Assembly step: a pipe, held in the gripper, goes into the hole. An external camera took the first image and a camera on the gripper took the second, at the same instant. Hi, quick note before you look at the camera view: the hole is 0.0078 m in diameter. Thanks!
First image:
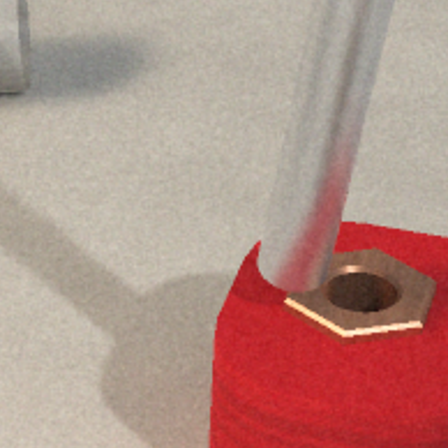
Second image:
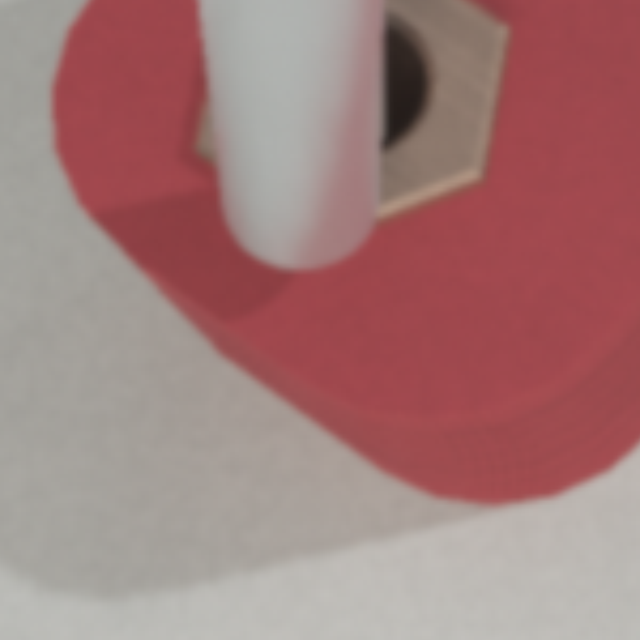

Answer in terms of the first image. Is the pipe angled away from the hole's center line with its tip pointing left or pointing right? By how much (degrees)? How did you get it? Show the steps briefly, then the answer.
Tip at (292, 266)
30 mm back along its center line: (343, 42)
If it were straight, that would be at (312, 5)
The difference has a component of 34.7 px right
At about 10.4 px/mm, that's 34.7 / 10.4 = 3.3 mm
Its back end leans asin(3.3 / 30) = 6° that way, so its tip points left
=> left, 6°
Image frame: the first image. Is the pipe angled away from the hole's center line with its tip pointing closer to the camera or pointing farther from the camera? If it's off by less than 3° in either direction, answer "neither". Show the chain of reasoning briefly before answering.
If it were straight, the pipe would be seen about 57° from end-on
It's seen about 46° from end-on
Its back end leans 57 - 46 = 11° closer to the camera, so its tip points farther from the camera
=> farther
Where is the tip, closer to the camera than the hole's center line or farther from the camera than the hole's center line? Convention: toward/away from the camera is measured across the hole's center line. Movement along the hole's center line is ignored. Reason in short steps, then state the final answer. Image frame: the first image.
The first image: tip at (292, 266), hole at (361, 288)
The second image: tip at (301, 198), hole at (350, 83)
Let g be the gap along the axis, d the offset away from the first image's camera, and s the offset to the right in the first image
s ≈ -7.4 mm
In the first image it looks 1.7 mm out along the axis: 0.83 g + 0.56 d + 0.01 s = 1.7
In the second image it looks -5.1 mm across the axis (right is positive): -0.51 d + 0.86 s = -5.1
Solving: g = 3.8 mm, d = -2.5 mm
=> closer
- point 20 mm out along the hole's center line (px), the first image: (377, 124)
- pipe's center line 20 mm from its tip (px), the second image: (294, 49)
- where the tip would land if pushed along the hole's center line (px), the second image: (319, 222)
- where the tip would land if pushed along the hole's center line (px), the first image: (290, 296)
